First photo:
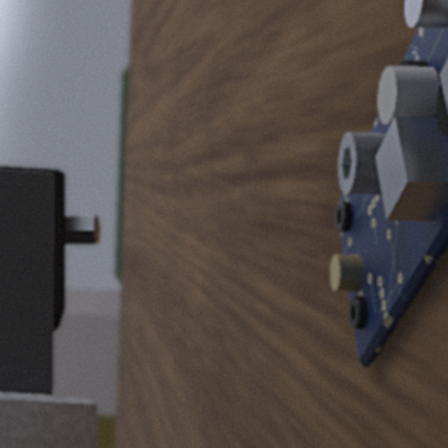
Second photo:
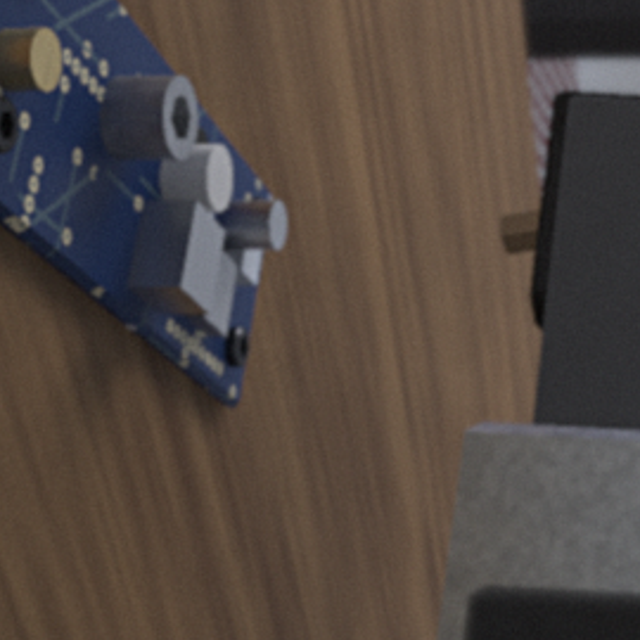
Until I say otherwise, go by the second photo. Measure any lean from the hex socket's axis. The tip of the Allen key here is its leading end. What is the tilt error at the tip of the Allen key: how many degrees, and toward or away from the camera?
10° away from the camera

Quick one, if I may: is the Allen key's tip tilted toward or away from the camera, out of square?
Away

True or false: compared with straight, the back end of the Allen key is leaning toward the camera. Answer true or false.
true

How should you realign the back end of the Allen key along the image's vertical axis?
Tilt it down

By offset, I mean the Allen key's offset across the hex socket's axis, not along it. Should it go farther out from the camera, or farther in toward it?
Farther out from the camera, 4.4 mm.

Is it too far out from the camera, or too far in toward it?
Too far in toward the camera, 4.4 mm.

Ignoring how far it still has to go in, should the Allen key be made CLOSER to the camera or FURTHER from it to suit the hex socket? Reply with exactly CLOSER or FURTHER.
FURTHER

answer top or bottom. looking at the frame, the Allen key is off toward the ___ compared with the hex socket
bottom

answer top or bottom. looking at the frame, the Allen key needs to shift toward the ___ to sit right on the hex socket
top

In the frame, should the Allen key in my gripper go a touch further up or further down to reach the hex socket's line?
up
